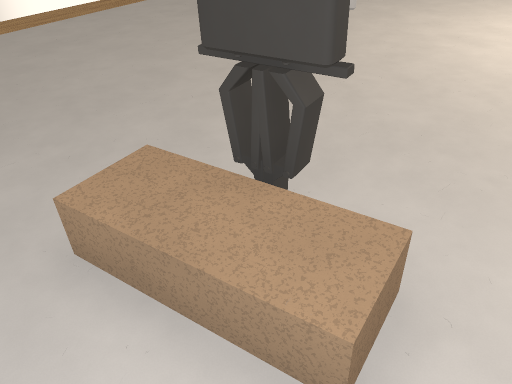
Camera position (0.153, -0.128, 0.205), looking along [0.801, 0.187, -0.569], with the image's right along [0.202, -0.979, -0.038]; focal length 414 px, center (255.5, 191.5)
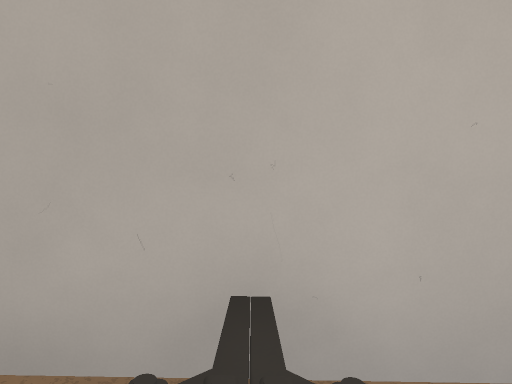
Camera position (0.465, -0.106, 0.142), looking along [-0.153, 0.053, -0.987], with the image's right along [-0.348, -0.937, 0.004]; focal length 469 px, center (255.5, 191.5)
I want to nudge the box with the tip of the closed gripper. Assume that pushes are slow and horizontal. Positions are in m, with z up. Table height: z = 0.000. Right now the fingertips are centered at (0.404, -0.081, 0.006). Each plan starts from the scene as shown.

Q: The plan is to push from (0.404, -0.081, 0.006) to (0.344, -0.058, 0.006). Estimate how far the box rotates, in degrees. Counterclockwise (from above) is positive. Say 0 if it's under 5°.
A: 0

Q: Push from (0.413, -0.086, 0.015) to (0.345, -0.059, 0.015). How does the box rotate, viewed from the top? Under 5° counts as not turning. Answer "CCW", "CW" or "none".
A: none

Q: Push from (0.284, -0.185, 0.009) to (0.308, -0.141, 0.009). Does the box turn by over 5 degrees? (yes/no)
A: no

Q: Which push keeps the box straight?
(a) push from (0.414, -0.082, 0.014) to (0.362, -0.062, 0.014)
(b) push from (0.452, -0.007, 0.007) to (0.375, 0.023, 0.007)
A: (a)
